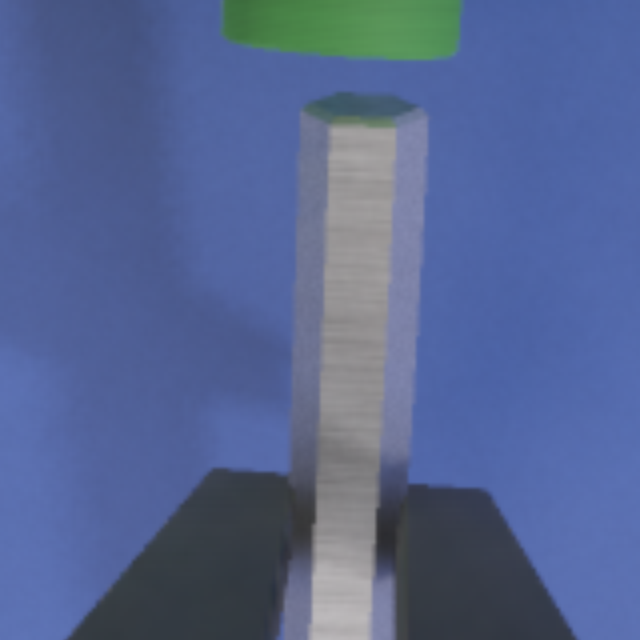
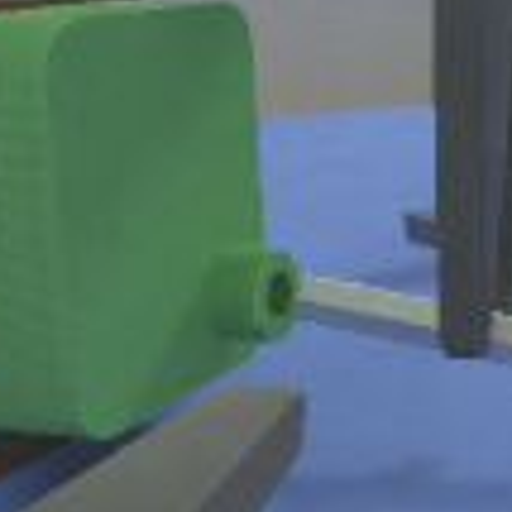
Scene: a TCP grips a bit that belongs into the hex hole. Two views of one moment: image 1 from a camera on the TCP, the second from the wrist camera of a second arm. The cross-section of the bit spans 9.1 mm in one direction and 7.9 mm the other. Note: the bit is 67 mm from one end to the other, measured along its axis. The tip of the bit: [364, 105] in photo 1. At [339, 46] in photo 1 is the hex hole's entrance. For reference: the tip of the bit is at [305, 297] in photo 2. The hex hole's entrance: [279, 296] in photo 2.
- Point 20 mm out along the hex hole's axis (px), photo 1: [319, 323]
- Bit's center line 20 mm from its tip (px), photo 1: [353, 367]
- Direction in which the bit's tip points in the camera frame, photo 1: [0.02, -0.94, -0.33]
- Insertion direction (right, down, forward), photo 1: [0.06, -0.98, -0.20]
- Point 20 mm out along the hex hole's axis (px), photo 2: [383, 302]
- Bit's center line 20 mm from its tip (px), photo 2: [409, 319]
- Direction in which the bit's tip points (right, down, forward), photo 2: [-0.95, -0.17, 0.27]
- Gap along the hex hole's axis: 0.0040 m
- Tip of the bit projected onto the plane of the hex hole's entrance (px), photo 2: [284, 296]
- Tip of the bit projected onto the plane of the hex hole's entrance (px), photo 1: [369, 48]
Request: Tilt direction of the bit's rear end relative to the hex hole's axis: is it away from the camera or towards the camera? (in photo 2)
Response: Away
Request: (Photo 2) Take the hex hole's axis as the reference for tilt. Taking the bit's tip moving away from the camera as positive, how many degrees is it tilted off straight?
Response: -2°
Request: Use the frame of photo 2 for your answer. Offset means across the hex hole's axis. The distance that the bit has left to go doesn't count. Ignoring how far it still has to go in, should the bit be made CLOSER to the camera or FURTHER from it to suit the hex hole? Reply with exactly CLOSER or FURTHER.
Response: CLOSER
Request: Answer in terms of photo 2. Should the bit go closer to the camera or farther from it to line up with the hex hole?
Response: Closer
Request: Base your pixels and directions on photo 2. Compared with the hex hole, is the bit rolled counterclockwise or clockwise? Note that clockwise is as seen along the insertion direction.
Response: Clockwise
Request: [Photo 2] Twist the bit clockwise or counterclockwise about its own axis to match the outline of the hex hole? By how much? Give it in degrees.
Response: 15° counterclockwise
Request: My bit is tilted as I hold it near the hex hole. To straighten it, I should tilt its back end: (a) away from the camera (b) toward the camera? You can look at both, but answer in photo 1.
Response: b
